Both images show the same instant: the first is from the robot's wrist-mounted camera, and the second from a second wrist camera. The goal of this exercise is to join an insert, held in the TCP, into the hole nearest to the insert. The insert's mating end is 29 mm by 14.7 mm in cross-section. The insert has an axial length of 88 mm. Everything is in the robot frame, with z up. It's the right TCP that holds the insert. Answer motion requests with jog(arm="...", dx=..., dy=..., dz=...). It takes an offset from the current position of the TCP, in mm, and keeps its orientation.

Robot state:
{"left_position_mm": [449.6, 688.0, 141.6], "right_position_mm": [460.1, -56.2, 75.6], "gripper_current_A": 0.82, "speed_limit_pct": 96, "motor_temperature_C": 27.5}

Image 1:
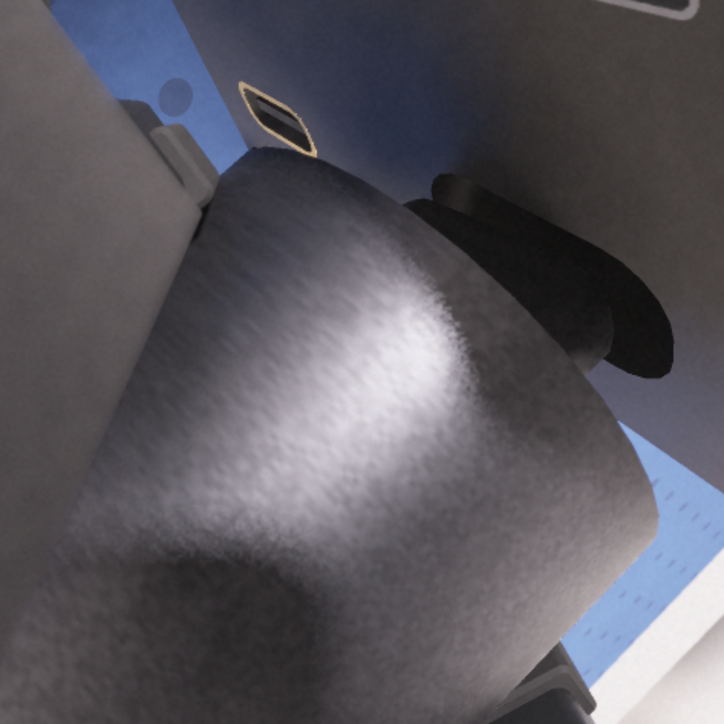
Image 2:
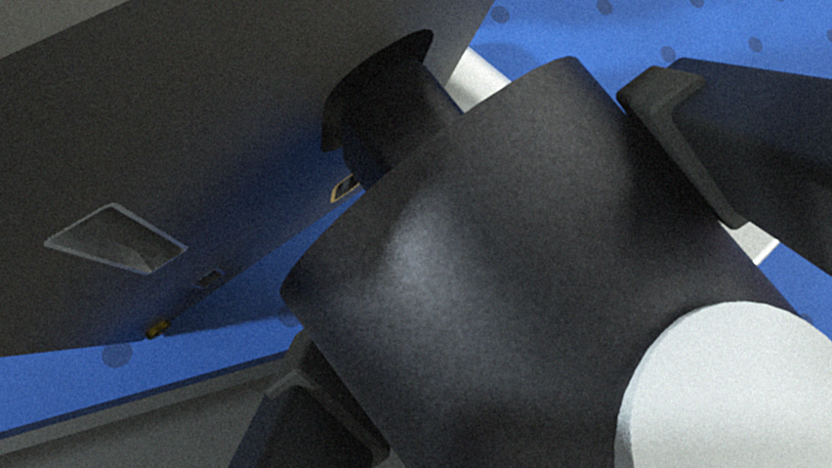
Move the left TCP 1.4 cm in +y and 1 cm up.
jog(arm="left", dx=0.0, dy=14.0, dz=10.0)
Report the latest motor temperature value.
27.5 C
